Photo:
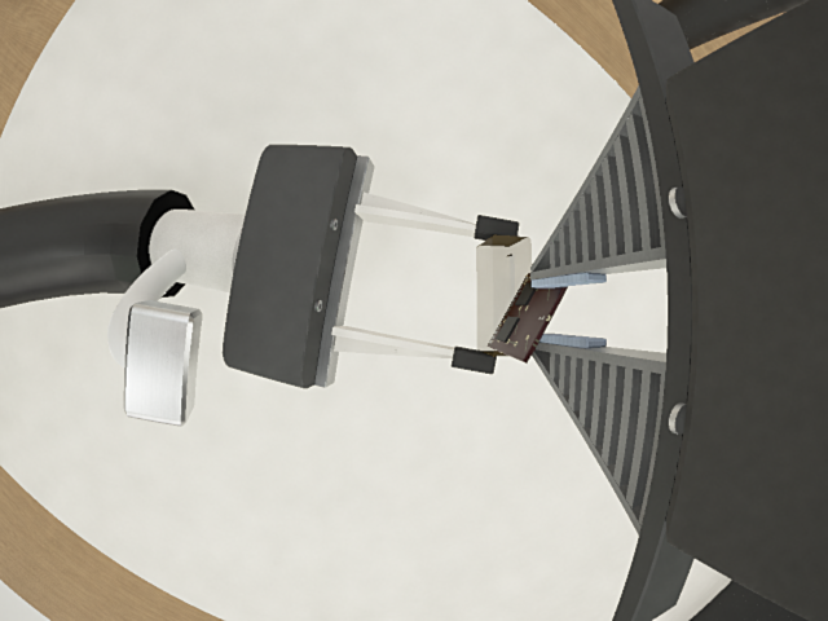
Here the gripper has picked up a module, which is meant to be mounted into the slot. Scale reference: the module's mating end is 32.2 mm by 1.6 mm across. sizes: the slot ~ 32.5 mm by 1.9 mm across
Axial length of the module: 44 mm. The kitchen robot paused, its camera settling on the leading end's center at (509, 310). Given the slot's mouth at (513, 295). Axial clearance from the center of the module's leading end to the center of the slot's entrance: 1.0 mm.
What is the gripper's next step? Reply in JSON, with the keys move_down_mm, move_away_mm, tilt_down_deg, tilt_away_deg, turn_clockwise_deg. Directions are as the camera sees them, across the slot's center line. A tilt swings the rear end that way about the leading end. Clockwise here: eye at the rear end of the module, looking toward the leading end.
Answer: {"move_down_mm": -5.6, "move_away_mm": 2.7, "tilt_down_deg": -1, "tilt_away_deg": 4, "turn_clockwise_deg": -30}

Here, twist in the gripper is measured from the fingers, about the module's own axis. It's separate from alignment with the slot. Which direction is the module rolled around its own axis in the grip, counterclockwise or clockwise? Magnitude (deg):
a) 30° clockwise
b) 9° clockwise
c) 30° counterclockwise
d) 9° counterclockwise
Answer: a

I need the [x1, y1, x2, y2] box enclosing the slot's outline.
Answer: [510, 254, 515, 337]

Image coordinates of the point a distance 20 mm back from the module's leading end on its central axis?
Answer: (525, 310)

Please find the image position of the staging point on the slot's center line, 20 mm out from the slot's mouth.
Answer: (534, 292)

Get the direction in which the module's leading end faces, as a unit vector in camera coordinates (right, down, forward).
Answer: [-0.03, -0.01, 1.00]

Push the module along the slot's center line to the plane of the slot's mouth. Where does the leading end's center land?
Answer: (508, 310)

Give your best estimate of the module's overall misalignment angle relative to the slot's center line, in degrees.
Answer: 5
